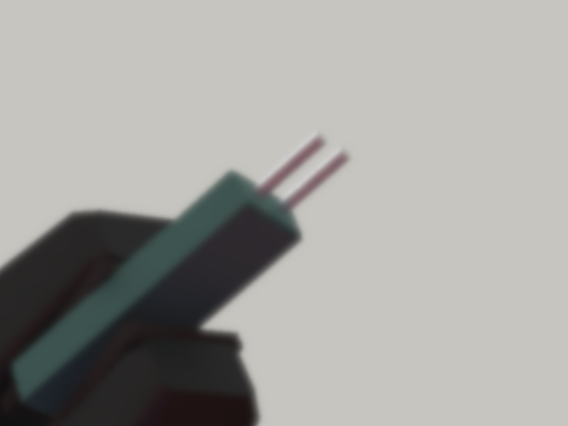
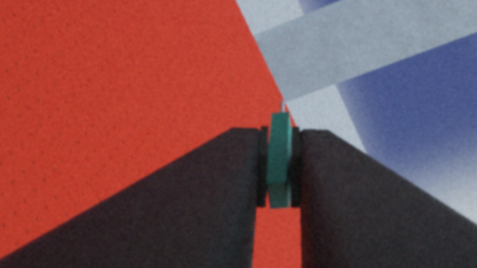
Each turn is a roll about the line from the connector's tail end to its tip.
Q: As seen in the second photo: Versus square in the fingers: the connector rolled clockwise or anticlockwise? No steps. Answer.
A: Anticlockwise
